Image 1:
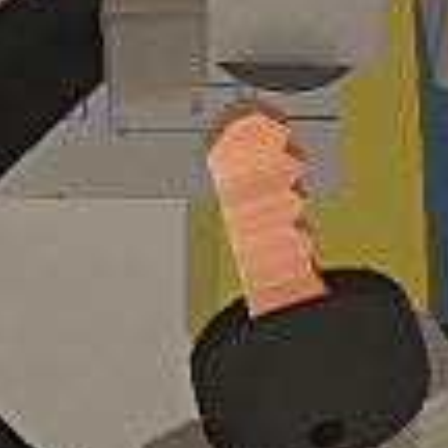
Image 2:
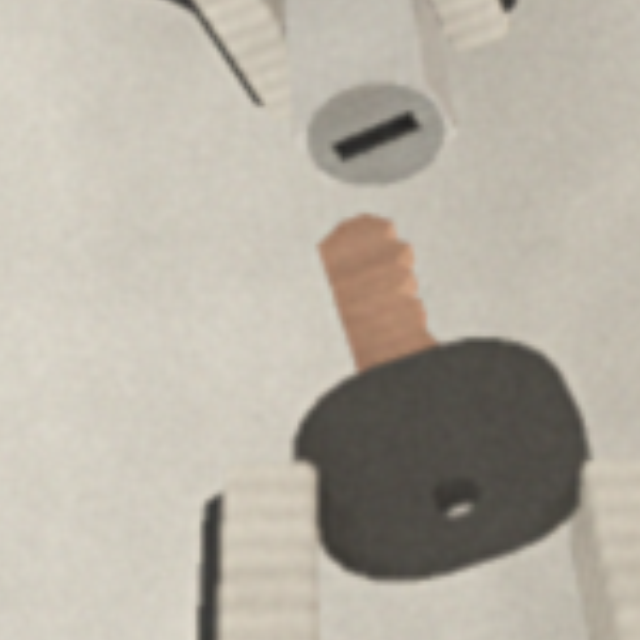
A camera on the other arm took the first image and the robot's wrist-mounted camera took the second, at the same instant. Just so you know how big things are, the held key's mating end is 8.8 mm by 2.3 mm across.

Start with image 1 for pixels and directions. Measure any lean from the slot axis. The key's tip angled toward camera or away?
away
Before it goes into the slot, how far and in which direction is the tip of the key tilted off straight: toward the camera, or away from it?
9° away from the camera
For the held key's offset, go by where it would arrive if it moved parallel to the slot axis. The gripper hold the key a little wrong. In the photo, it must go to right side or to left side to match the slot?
Right side
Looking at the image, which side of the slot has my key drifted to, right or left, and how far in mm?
Left, 3.1 mm
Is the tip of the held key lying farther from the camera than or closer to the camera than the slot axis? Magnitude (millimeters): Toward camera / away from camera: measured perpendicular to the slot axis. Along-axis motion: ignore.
closer, 0.7 mm
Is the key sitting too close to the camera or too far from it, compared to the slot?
Too close
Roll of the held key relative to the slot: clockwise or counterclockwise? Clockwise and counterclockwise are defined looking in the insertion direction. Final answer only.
clockwise
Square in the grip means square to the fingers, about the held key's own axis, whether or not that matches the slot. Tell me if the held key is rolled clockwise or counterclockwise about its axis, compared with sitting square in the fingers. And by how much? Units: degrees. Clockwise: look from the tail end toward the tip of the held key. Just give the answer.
counterclockwise, 16 degrees
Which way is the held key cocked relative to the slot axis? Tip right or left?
left
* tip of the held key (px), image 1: (243, 108)
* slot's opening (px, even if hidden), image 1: (283, 20)
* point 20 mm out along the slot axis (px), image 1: (274, 156)
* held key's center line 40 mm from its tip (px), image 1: (316, 395)
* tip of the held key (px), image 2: (355, 225)
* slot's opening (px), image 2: (375, 136)
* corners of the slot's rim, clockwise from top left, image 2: (329, 144), (410, 109), (422, 128), (342, 162)
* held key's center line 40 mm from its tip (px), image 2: (448, 478)
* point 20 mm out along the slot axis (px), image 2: (393, 276)
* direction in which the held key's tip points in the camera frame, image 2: [-0.18, -0.60, 0.78]
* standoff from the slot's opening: 12.0 mm
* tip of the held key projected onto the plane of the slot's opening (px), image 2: (347, 144)
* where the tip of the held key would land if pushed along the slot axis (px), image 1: (247, 24)
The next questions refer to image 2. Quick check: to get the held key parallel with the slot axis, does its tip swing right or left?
right
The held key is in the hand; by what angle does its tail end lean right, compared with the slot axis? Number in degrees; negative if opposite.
8
